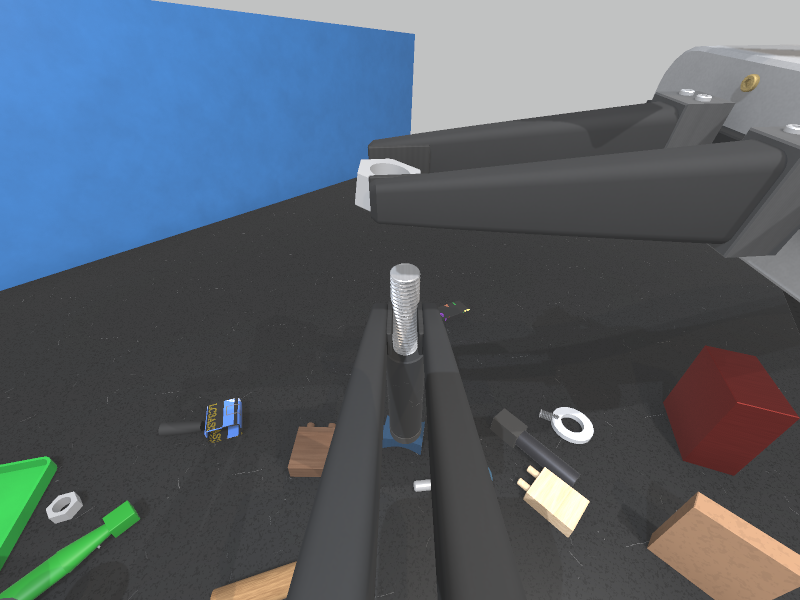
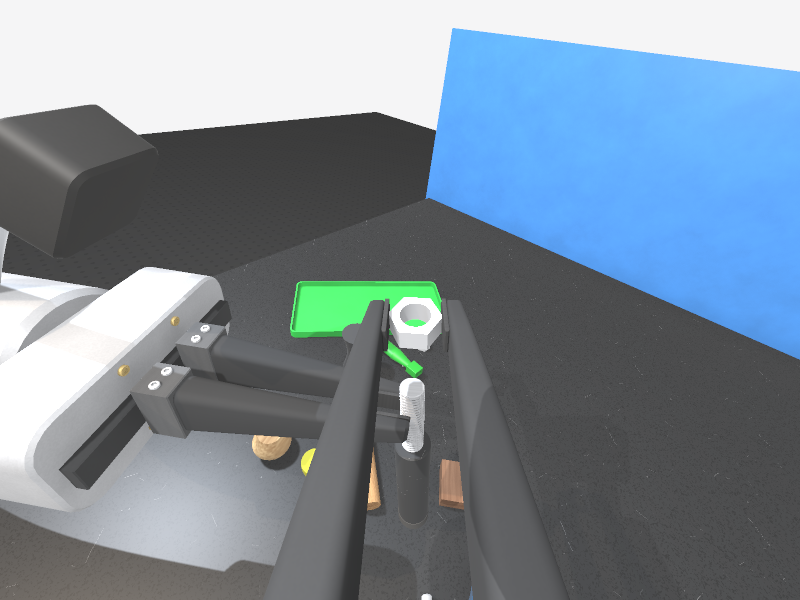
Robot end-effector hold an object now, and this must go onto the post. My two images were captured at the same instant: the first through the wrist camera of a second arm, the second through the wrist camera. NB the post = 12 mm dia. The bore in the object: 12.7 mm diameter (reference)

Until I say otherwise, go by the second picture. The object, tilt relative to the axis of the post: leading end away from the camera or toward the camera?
away
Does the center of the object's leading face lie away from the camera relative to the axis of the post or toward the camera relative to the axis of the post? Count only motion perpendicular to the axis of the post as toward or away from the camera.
away
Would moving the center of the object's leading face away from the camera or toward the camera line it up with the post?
toward
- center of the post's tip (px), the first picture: (405, 271)
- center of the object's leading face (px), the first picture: (385, 201)
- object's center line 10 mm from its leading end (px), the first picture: (390, 172)
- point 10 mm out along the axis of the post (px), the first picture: (404, 250)
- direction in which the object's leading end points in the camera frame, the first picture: [-0.17, 0.73, 0.66]
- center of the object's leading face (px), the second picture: (415, 330)
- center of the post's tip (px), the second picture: (412, 386)
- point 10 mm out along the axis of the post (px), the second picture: (412, 371)
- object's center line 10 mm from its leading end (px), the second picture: (415, 315)
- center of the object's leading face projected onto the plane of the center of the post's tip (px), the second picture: (415, 376)
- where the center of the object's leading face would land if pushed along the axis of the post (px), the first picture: (388, 270)
